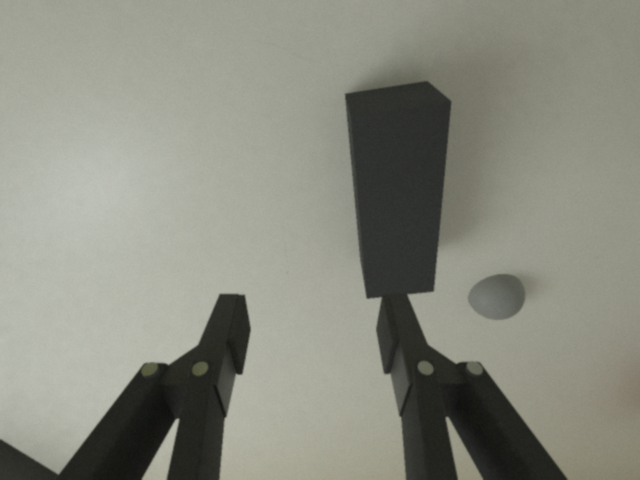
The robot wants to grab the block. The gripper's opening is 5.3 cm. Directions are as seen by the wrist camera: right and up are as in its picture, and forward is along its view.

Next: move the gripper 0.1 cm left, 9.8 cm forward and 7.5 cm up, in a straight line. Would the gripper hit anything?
Yes

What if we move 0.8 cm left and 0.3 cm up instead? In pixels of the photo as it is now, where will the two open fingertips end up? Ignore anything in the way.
(229, 303) and (360, 303)

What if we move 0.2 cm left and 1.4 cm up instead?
(244, 277) and (374, 277)

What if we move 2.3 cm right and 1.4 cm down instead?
(304, 346) and (434, 346)

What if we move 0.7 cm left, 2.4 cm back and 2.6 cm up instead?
(212, 249) and (370, 250)

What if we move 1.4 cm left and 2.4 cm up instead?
(213, 252) and (343, 253)

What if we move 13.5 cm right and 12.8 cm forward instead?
(453, 277) and (519, 277)

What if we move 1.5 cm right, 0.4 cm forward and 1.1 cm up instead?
(286, 283) and (412, 283)
